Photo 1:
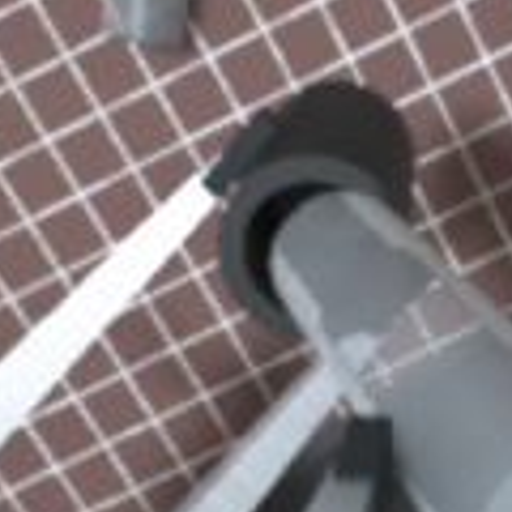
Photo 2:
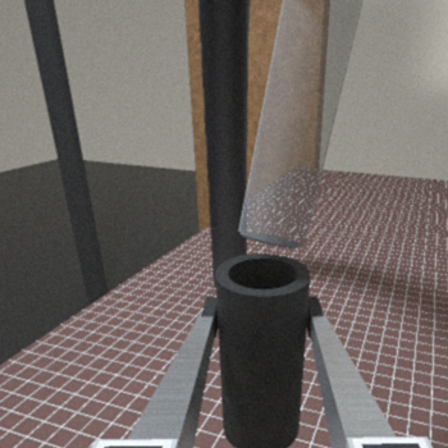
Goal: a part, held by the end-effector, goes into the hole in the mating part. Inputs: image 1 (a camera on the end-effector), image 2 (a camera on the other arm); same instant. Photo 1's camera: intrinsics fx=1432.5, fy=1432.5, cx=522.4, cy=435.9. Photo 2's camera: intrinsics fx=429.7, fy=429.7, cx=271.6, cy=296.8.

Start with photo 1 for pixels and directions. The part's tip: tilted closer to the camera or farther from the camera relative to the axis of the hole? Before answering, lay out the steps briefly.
Tip at [341, 260]
50 mm back along its center line: [418, 352]
If it were straight, that would be at [320, 360]
The difference has a component of 27.4 px closer to the camera
At about 6.61 px/mm, that's 27.4 / 6.61 = 4.1 mm
Its tail end leans asin(4.1 / 50) = 5° that way, so its tip points farther from the camera
Answer: Farther
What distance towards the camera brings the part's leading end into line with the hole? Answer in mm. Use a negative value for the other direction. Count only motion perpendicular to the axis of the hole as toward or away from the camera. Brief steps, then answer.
Photo 1: tip at [341, 260], hole at [313, 251]
Photo 2: tip at [271, 239], hole at [262, 272]
Let g be the gap along the axis, d the offset away from photo 1's camera, and s the offset to the right in photo 1
s ≈ 5.0 mm
In photo 1 it looks 0.1 mm out along the axis: 0.29 g + 0.96 d - 0.03 s = 0.1
In photo 2 it looks 12.1 mm out along the axis: 0.89 g - 0.39 d + 0.21 s = 12.1
Solving: g = 11.1 mm, d = -3.1 mm
Answer: -3.1
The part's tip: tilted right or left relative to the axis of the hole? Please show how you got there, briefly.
Tip at [341, 260]
50 mm back along its center line: [418, 352]
If it were straight, that would be at [320, 360]
The difference has a component of 93.8 px right
At about 7.09 px/mm, that's 93.8 / 7.09 = 13.2 mm
Its tail end leans asin(13.2 / 50) = 15° that way, so its tip points left
Answer: Left
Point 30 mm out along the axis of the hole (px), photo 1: [299, 303]
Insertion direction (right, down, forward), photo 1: [-0.06, -0.40, 0.92]
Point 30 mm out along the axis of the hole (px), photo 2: [263, 191]
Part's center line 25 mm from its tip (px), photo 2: [286, 169]
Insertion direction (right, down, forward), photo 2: [-0.02, 0.87, 0.50]
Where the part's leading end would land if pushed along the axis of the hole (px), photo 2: [270, 266]
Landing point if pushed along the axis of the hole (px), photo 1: [344, 242]
